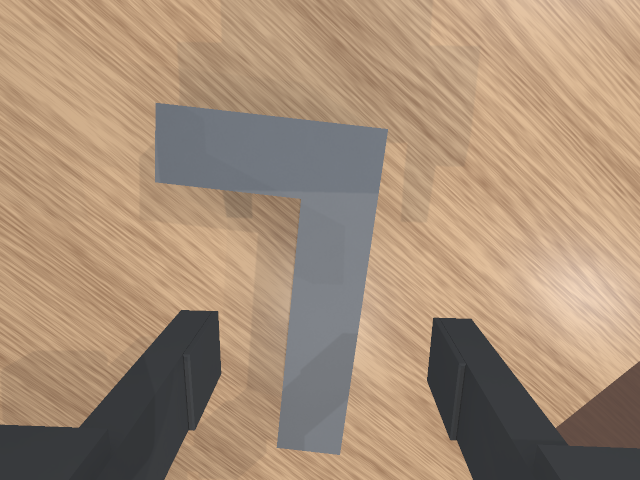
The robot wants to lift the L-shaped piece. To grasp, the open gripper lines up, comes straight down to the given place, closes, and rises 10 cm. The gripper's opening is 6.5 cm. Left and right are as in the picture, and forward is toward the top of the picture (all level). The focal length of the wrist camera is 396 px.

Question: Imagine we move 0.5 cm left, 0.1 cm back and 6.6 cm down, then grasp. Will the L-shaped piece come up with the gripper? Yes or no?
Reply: Yes
